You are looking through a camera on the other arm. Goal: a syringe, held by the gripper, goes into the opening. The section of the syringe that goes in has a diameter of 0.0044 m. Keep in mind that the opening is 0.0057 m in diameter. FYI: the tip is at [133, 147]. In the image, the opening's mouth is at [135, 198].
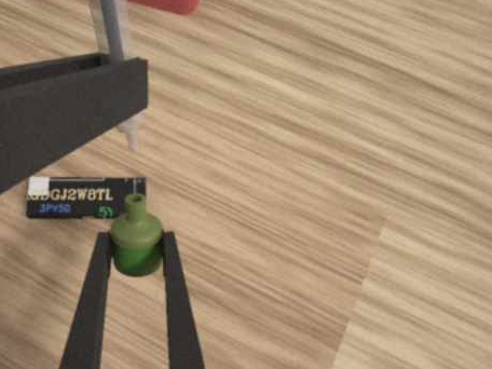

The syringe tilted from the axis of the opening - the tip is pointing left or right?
right

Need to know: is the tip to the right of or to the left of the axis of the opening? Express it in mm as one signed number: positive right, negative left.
-0.2

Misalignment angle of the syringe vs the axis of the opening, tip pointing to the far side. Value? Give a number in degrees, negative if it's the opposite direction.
14

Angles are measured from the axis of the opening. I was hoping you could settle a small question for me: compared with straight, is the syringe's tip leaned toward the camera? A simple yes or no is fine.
No
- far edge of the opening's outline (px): [135, 195]
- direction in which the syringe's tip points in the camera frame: [0.10, 0.67, 0.74]
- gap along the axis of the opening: 24.5 mm
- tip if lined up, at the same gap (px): [133, 148]
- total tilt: 15°
